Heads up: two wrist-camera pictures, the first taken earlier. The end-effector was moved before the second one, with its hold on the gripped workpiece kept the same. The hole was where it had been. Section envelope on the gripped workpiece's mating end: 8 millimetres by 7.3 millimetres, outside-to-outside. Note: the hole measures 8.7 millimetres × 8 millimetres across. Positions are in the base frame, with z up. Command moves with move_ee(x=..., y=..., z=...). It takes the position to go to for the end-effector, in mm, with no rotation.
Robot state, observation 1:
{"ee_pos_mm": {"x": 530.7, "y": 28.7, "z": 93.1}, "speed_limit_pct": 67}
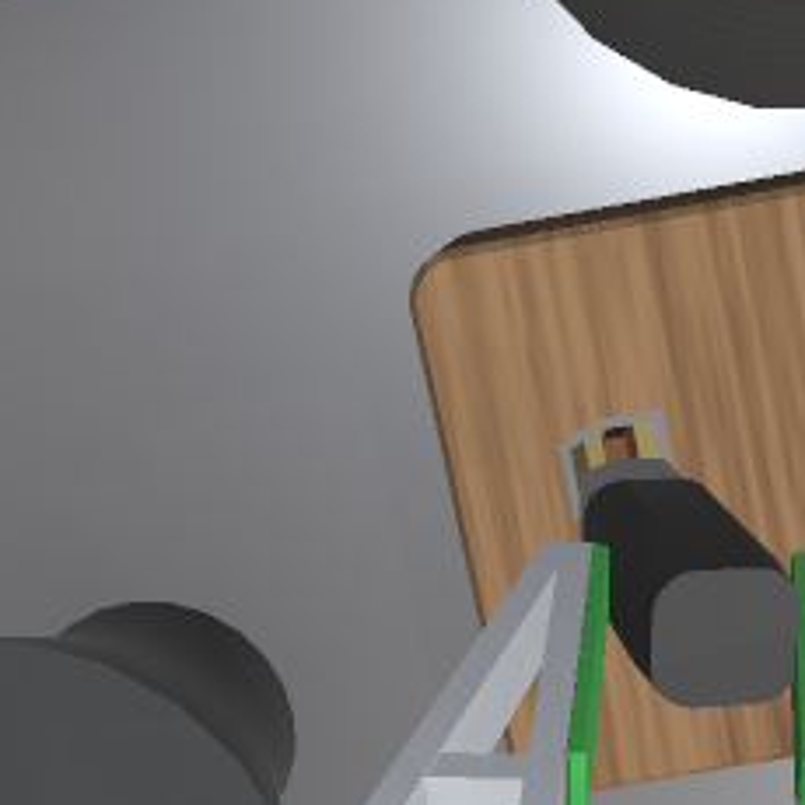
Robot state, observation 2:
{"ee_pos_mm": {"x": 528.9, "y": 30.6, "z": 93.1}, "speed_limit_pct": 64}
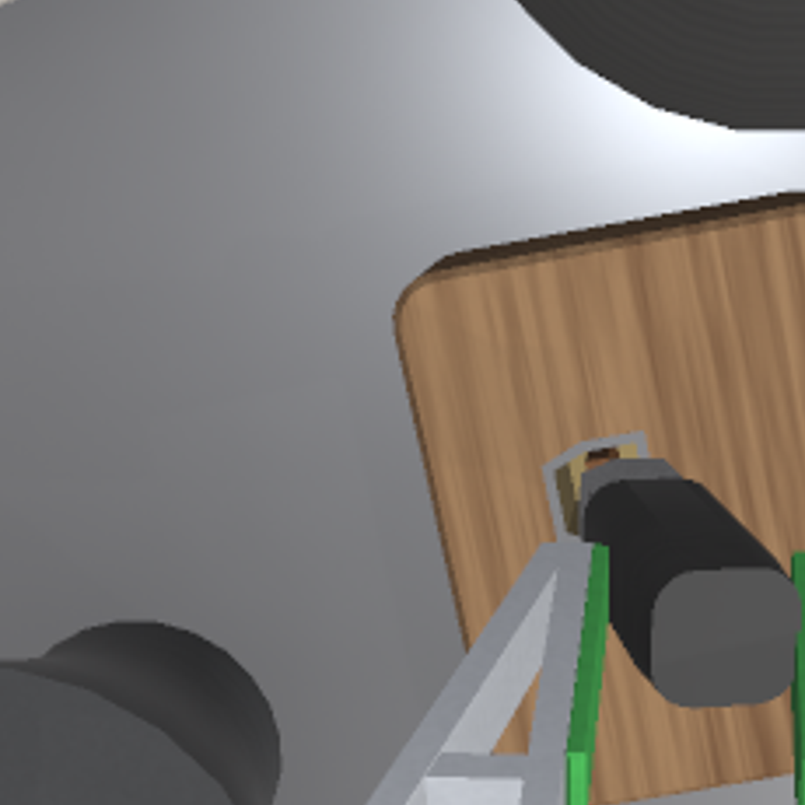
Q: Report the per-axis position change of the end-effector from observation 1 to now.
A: {"x": -1.8, "y": 1.9, "z": 0.0}
